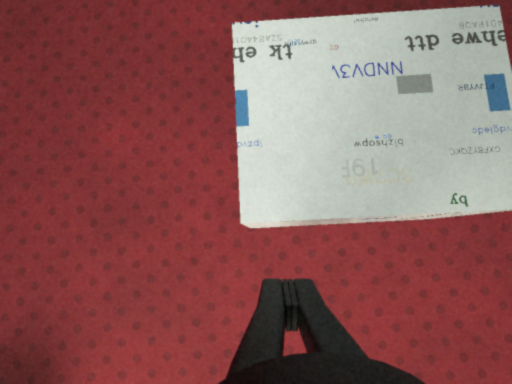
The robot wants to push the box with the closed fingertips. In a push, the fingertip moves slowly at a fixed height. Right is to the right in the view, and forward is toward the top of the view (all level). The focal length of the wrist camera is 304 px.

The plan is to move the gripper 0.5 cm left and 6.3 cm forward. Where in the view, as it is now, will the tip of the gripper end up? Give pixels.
[276, 157]

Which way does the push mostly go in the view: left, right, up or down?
up

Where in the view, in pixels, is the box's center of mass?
[348, 139]

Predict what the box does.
It slides, and turns clockwise by about 20° (seen from above).
